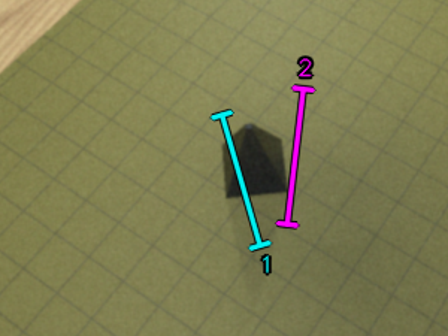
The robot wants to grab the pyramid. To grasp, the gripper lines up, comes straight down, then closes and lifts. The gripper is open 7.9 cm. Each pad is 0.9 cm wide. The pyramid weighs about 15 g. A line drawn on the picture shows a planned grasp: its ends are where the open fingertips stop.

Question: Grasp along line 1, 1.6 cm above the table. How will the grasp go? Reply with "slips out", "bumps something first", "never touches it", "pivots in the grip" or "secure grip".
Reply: secure grip
